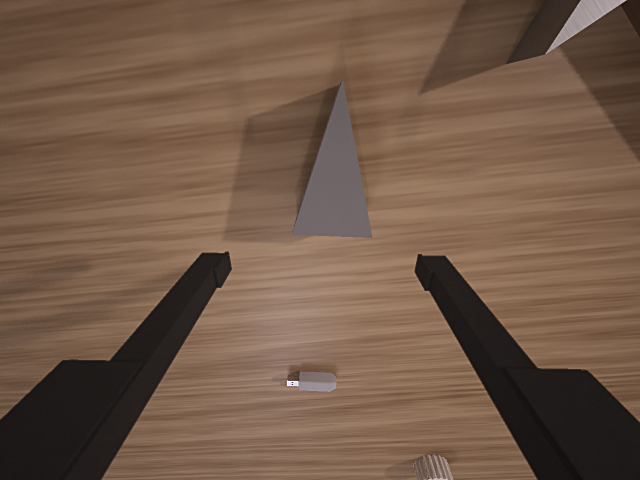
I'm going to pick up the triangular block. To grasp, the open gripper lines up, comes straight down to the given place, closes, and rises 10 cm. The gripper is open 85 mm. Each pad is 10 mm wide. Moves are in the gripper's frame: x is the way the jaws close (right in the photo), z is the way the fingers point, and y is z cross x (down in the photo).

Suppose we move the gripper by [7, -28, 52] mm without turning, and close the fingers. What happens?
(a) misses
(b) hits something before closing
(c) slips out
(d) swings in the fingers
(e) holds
e
